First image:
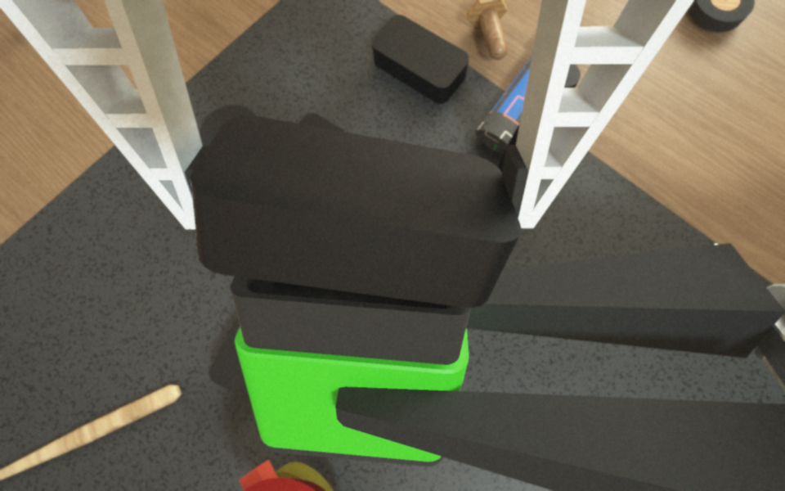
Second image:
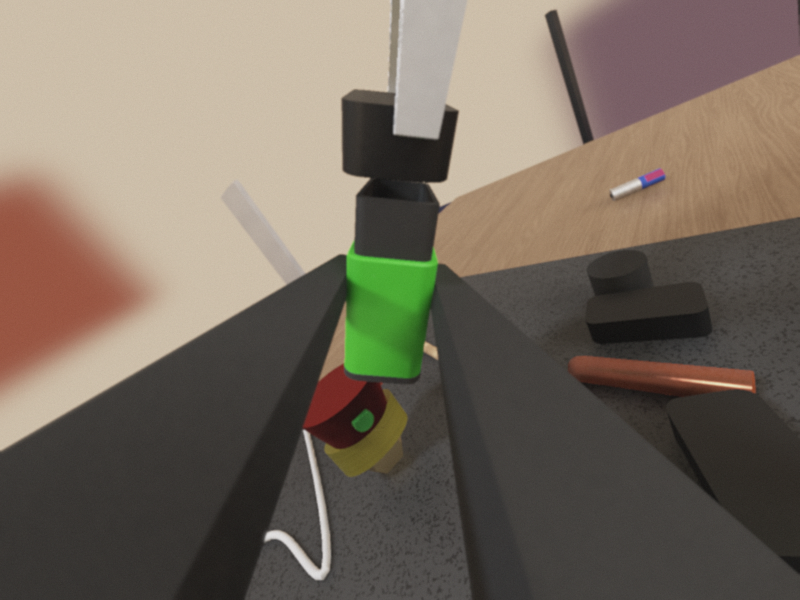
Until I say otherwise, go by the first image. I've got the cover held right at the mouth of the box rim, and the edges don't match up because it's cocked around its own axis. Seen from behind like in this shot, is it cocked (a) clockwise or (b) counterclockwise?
b
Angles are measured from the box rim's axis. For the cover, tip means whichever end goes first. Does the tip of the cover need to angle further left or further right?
Further right
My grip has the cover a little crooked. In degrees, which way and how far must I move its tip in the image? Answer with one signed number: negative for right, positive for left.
-8°
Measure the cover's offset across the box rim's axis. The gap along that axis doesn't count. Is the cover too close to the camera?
Yes.
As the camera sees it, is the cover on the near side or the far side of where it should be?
the near side
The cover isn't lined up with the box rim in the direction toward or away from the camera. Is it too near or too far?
Too near
